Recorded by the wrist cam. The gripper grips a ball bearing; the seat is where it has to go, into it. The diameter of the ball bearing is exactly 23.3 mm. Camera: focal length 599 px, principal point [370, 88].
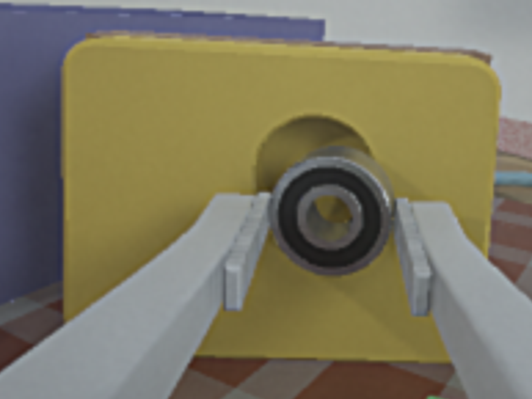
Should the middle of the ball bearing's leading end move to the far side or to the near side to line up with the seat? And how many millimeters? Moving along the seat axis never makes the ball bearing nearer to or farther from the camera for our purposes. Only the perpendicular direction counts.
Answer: 4.3 mm to the near side
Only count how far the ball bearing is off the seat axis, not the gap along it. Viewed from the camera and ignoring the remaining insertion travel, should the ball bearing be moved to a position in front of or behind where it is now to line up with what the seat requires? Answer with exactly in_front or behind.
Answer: in_front
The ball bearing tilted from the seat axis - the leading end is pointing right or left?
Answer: right
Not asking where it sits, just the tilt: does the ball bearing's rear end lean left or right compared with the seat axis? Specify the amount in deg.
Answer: 9° left
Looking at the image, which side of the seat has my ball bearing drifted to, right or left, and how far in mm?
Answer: Right, 5.4 mm
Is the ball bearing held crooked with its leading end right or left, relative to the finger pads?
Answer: right
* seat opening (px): [313, 175]
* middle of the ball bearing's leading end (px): [337, 202]
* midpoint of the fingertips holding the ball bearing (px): [332, 211]
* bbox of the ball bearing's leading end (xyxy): [281, 145, 394, 257]
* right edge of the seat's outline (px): [372, 181]
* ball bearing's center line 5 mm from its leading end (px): [333, 210]
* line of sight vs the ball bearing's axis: 20°
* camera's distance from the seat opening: 12.4 cm
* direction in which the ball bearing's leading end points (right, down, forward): [0.12, -0.12, 0.99]
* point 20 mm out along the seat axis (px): [307, 207]
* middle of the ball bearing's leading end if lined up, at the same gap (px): [313, 179]
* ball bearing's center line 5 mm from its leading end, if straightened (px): [337, 210]
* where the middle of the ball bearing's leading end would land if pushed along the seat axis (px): [337, 198]
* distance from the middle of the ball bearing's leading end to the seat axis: 6.9 mm
